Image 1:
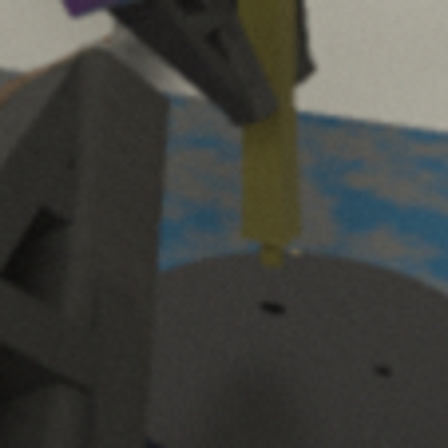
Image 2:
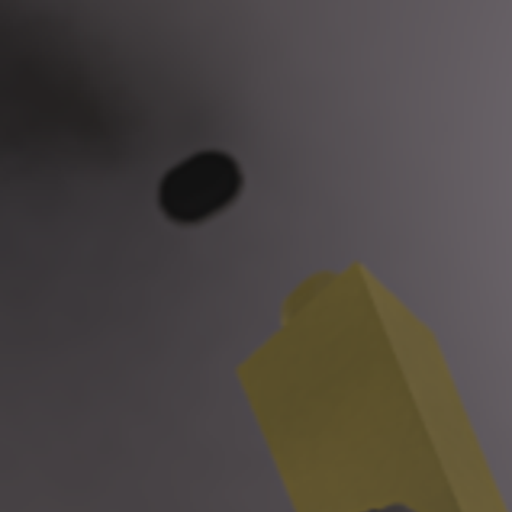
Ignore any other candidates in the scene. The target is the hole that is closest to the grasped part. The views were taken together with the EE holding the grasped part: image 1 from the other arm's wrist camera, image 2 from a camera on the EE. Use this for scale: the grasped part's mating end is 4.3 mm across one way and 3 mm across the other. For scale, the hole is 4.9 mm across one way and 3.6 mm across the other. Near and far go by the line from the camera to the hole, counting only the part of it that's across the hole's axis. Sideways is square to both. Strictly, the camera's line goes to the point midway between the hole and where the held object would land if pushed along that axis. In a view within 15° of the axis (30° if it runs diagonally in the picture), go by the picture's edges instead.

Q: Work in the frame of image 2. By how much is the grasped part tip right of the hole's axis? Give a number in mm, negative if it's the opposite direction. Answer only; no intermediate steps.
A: 2.5
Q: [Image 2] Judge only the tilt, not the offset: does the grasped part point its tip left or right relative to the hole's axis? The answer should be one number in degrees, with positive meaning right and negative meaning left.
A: 4
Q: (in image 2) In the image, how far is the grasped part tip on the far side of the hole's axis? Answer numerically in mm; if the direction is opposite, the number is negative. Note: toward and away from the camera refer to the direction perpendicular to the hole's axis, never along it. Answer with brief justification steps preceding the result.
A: Image 2: tip at (314, 301), hole at (200, 188)
Image 1: tip at (271, 263), hole at (272, 307)
Let g be the gap along the axis, d the offset away from image 2's camera, and s the offset to the right in image 2
s ≈ 2.5 mm
In image 2 it looks 8.2 mm out along the axis: 0.41 g + 0.91 d - 0.02 s = 8.2
In image 1 it looks 7.8 mm out along the axis: 0.86 g - 0.37 d - 0.35 s = 7.8
Solving: g = 11.7 mm, d = 3.8 mm
Answer: 3.8
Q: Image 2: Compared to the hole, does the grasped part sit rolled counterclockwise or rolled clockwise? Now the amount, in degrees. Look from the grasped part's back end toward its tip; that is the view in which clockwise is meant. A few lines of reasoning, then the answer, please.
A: Across its tip, its midline runs from (286, 327) to (343, 276)
Matched to the hole, that would run from (280, 320) to (349, 283)
So it's rolled about 16° counterclockwise
Answer: 16° counterclockwise
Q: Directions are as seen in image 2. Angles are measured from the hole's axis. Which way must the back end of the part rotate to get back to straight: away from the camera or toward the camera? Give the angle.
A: Toward the camera, 3°
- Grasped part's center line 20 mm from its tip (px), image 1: (269, 158)
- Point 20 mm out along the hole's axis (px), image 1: (280, 210)
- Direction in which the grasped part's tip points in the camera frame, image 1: [0.00, 0.86, 0.51]
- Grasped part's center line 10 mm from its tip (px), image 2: (354, 397)
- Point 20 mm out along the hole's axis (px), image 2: (279, 335)
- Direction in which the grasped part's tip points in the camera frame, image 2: [-0.24, -0.61, 0.75]
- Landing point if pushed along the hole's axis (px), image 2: (266, 220)
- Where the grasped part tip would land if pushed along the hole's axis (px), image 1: (267, 319)
